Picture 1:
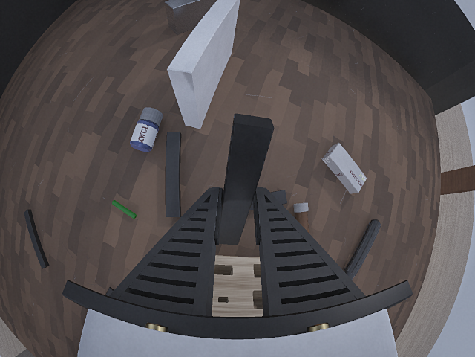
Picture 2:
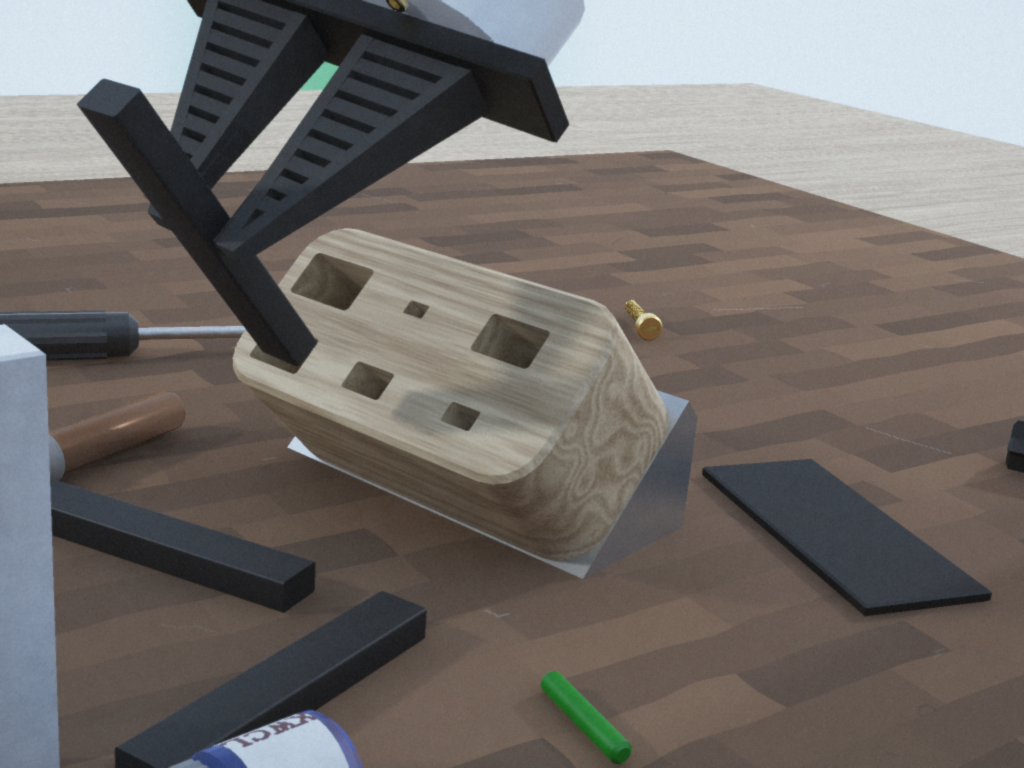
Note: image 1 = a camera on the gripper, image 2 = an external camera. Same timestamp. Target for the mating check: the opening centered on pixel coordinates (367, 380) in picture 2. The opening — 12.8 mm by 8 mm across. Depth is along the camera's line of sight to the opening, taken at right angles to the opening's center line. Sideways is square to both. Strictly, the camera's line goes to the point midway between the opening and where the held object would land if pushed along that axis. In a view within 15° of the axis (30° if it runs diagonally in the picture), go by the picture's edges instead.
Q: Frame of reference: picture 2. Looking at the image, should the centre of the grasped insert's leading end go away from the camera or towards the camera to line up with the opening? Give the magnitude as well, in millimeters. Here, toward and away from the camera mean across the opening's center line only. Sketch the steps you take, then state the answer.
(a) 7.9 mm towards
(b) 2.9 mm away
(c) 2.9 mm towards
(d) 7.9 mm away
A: Picture 2: tip at (289, 346), opening at (367, 380)
Picture 1: tip at (228, 238), opening at (223, 269)
Let g be the gap along the axis, d the offset away from picture 2's camera, and s the offset to the right in picture 2
s ≈ -8.4 mm
In picture 2 it looks 17.2 mm out along the axis: 0.7 g + 0.71 d + 0.01 s = 17.2
In picture 1 it looks -1.3 mm across the axis (right is positive): 0.98 d - 0.18 s = -1.3
Solving: g = 27.6 mm, d = -2.9 mm
=> b
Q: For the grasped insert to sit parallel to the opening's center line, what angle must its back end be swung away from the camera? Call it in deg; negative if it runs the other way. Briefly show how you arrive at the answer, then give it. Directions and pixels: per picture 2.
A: If it were straight, the grasped insert would be seen about 48° from end-on
It's seen about 50° from end-on
Its back end leans 50 - 48 = 2° away from the camera, so its tip points towards the camera
=> -2
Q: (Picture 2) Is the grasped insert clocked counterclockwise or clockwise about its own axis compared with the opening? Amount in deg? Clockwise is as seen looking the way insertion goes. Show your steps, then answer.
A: Across its tip, its midline runs from (278, 359) to (300, 334)
Matched to the opening, that would run from (279, 359) to (299, 333)
So it's rolled about 2° clockwise
=> clockwise, 2 deg
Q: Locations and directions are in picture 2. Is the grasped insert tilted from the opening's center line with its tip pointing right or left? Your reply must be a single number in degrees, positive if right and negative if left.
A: -5
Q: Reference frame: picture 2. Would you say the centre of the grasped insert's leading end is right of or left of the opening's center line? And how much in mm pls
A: left, 8.4 mm
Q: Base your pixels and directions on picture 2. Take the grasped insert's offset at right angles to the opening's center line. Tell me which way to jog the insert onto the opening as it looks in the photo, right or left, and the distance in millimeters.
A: Right, 8.4 millimeters
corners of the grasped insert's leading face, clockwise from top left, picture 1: (218, 232), (238, 234), (238, 245), (217, 243)
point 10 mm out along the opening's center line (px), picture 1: (224, 264)
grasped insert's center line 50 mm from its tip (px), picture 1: (241, 179)
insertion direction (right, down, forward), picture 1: [-0.14, 0.78, 0.61]
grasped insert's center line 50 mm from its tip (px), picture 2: (177, 192)
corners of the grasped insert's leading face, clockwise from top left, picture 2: (282, 326), (318, 341), (297, 367), (260, 351)
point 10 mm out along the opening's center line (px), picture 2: (348, 357)
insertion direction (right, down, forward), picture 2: [0.38, 0.53, 0.75]
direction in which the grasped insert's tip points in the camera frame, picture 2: [0.34, 0.60, 0.73]
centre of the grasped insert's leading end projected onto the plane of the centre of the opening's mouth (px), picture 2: (346, 409)
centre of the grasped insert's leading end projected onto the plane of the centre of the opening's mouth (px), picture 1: (224, 258)
